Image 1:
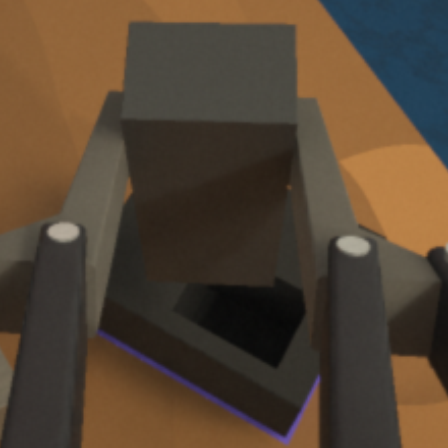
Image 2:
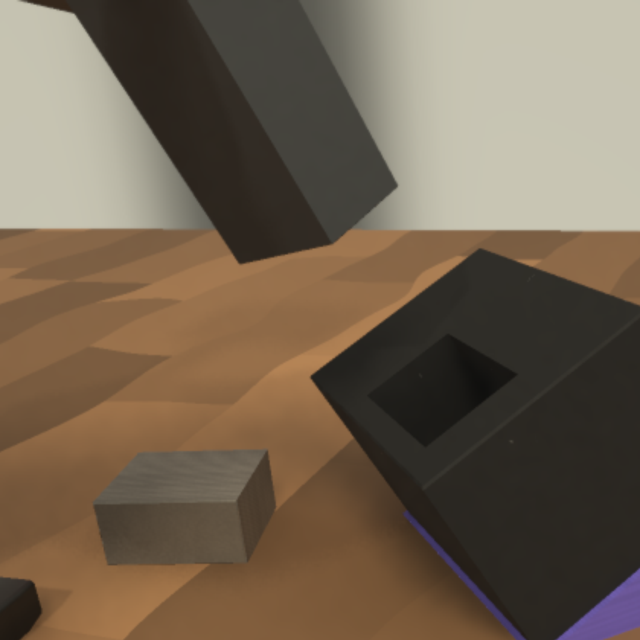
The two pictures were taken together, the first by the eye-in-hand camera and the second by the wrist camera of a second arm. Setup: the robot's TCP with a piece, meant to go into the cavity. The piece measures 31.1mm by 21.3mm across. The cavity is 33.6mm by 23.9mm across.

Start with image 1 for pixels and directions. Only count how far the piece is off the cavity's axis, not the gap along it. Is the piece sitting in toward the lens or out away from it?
out
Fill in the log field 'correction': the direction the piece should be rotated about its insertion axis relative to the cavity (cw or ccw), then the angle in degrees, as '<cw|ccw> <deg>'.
cw 27
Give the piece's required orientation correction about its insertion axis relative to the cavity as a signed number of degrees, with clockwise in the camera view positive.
27°
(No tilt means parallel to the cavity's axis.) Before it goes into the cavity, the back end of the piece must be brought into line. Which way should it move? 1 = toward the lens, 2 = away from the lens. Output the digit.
1
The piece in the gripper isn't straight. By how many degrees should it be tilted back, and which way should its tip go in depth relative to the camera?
4°, tip away from the camera
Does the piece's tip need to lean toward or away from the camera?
It needs to lean away from the camera.
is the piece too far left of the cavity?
yes
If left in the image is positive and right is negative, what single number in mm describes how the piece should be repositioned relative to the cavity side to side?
-10.2 mm
